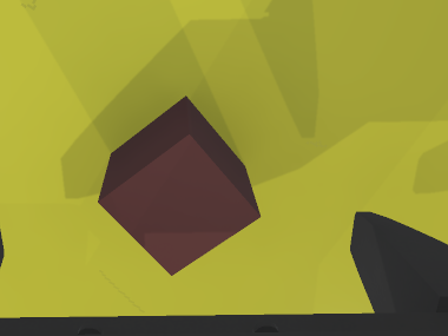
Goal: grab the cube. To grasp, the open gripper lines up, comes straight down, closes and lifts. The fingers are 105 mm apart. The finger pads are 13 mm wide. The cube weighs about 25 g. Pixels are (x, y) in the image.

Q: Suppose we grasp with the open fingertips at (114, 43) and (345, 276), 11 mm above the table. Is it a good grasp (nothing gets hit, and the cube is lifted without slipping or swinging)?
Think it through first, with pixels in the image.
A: Way in: clear.
The fingers overlap it by 20 mm from their tips.
Width at the pads: 31 mm
Once gripped, the pads press on it head-on.
Weight: about 25 g
Center of mass: (179, 182), 13 mm horizontally from the middle of where it's gripped
The pads can hold that.
Answer: Yes.
